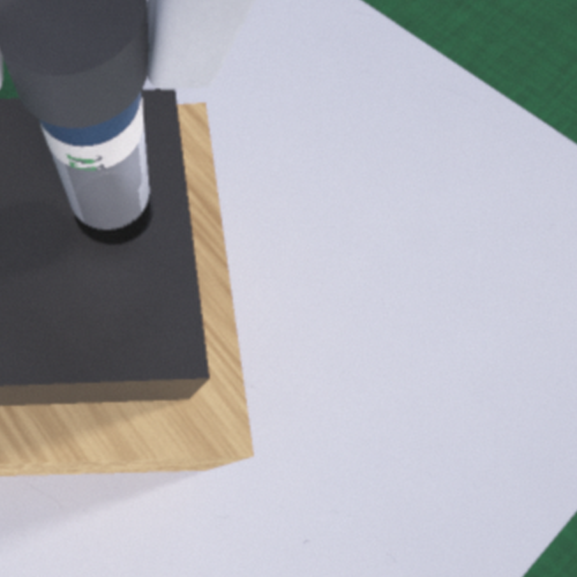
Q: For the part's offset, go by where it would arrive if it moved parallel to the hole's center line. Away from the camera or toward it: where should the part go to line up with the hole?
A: Away from it
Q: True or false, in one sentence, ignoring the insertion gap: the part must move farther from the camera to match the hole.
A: True, it must move farther from the camera.
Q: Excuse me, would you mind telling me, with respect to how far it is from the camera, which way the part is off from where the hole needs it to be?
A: Too near the camera
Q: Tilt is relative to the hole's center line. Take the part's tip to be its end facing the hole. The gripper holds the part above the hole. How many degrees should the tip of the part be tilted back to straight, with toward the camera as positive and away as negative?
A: +3°
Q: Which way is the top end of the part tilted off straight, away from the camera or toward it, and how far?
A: Toward the camera, 3 degrees
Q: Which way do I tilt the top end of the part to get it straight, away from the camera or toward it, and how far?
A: Away from the camera, 3 degrees
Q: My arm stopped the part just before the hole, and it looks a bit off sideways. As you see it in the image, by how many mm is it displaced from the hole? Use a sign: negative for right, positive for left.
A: +0.9 mm
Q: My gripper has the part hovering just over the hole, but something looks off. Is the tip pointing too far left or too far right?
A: Too far right.
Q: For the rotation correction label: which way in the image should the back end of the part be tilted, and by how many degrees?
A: Right, 7°
